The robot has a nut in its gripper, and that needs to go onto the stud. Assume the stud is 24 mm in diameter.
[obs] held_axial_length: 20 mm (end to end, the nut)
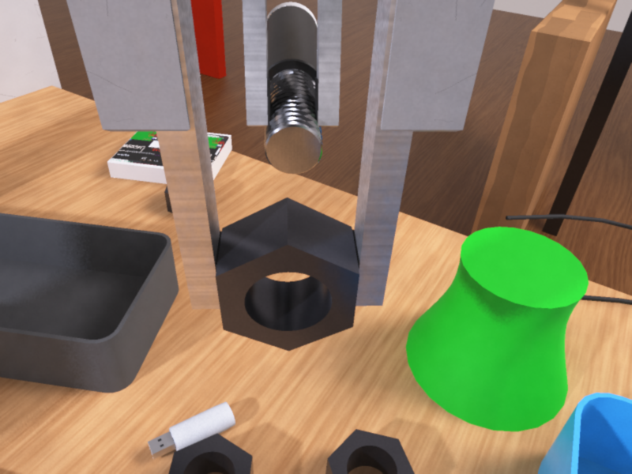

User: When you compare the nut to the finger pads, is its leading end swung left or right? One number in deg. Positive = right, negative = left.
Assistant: 0
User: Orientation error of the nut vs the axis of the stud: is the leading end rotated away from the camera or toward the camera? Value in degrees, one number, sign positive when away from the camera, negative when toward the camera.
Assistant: +1
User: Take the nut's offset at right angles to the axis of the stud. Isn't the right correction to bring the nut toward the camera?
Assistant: Yes
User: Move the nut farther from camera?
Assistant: No
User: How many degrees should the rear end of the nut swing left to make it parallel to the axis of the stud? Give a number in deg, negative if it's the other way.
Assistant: 0
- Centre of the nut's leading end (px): (287, 254)
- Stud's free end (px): (293, 151)
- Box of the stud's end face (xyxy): [266, 127, 320, 173]
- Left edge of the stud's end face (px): (266, 151)
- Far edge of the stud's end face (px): (293, 173)
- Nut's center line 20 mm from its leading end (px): (288, 302)
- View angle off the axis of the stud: 32 degrees
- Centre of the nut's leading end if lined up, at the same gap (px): (295, 252)
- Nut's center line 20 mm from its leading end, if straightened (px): (288, 303)
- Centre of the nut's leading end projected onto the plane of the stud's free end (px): (287, 152)
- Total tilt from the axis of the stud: 1 degree
